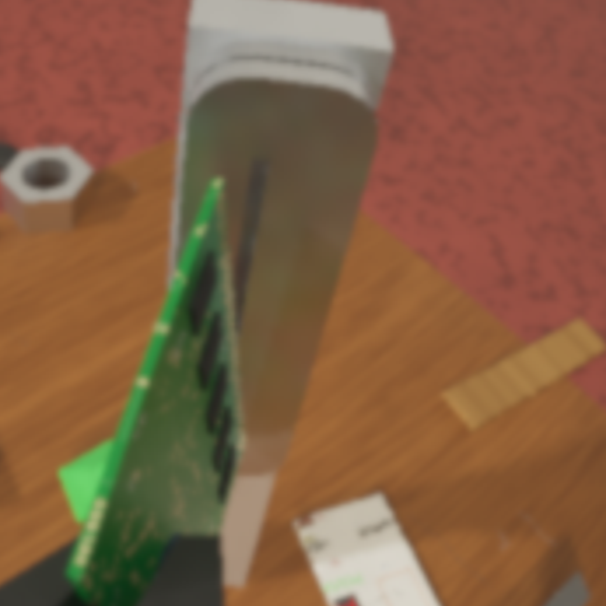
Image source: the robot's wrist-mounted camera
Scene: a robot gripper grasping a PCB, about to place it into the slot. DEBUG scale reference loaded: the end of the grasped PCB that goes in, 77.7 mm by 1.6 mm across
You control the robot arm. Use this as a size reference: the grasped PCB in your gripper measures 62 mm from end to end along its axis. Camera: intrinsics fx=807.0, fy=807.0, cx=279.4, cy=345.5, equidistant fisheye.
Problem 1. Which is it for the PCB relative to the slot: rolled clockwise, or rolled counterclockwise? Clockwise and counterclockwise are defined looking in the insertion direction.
counterclockwise
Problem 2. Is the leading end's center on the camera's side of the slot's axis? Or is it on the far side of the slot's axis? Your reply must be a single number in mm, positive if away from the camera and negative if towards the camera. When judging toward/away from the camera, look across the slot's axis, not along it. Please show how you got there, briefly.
Leading end at (232, 336), slot at (233, 327)
Gap along the axis ≈ 2.5 mm
Pushed straight in, it lands at (232, 326)
Its miss has a component of 1.4 px towards the camera
Scale that way ≈ 3.52 px/mm
Offset = 1.4 / 3.52 = 0.4 mm
Final answer: -0.4
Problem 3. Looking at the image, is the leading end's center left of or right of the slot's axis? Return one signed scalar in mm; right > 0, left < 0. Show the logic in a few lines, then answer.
Leading end at (232, 336), slot at (233, 327)
Gap along the axis ≈ 2.5 mm
Pushed straight in, it lands at (232, 326)
Its miss has a component of 1.0 px left
Scale that way ≈ 5.4 px/mm
Offset = 1.0 / 5.4 = 0.2 mm
Final answer: -0.2
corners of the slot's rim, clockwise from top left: (251, 162), (268, 164), (221, 439), (210, 438)
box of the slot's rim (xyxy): [210, 162, 268, 439]
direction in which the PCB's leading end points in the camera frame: [0.21, -0.79, 0.57]
